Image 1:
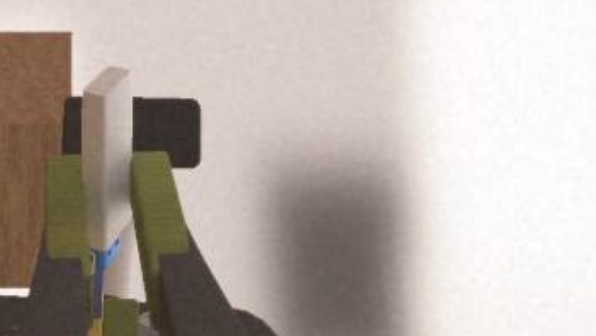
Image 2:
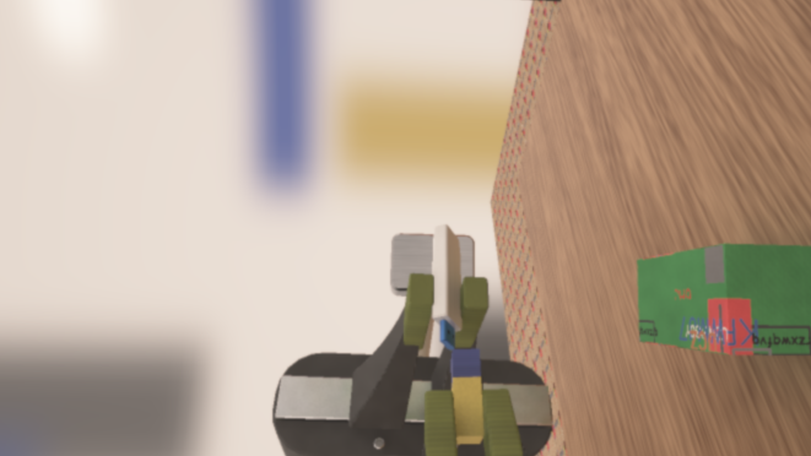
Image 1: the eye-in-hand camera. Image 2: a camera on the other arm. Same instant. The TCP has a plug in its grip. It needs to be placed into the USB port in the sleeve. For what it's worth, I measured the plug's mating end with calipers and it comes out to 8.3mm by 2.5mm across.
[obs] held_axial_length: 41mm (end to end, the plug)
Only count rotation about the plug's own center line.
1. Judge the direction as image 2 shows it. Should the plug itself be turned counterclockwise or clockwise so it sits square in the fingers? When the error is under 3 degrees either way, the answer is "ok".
clockwise
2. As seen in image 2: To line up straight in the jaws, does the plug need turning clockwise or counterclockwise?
clockwise
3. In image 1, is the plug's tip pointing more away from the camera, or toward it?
away
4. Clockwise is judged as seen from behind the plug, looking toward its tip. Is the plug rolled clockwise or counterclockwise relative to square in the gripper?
clockwise
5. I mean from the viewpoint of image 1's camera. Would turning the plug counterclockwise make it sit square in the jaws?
yes
